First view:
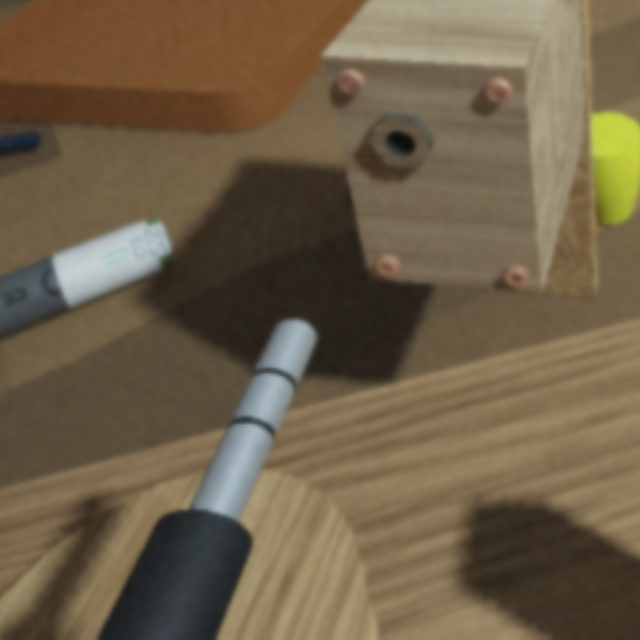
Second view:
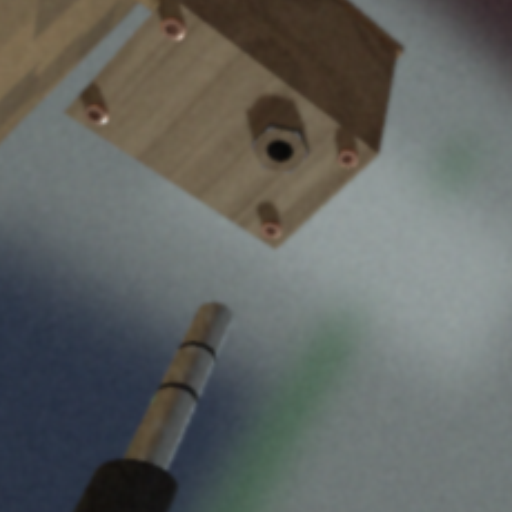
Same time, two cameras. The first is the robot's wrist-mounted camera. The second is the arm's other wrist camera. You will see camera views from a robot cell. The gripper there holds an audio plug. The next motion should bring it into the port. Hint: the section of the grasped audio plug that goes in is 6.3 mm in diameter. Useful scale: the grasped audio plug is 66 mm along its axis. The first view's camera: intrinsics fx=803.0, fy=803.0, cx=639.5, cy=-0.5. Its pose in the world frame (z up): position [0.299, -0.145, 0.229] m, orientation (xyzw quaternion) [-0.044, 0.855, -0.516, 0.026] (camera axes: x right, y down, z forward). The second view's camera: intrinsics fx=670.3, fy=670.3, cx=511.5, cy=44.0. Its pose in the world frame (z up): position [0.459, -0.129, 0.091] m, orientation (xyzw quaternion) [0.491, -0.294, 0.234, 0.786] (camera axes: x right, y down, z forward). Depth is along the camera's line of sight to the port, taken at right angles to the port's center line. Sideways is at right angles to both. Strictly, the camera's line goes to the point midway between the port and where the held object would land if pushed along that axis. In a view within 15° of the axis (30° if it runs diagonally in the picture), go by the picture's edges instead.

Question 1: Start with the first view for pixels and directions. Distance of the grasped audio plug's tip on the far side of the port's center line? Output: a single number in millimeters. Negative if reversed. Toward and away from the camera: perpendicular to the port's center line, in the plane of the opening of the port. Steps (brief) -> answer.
The first view: tip at (297, 329), port at (400, 143)
The second view: tip at (217, 310), port at (280, 150)
Let g be the gap along the axis, d the offset away from the first view's camera, and s the offset to the right in the first view
s ≈ 0.9 mm
In the first view it looks 31.4 mm out along the axis: 0.69 g + 0.72 d = 31.4
In the second view it looks 30.2 mm out along the axis: 0.58 g - 0.63 d + 0.52 s = 30.2
Solving: g = 48.3 mm, d = -2.7 mm
Answer: -2.7
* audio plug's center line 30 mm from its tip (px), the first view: (204, 536)
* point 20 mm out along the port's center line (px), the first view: (361, 210)
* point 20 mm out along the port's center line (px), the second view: (258, 201)
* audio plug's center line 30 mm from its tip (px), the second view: (136, 482)
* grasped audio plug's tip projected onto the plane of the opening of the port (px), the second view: (280, 160)
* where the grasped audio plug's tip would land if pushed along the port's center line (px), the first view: (409, 137)
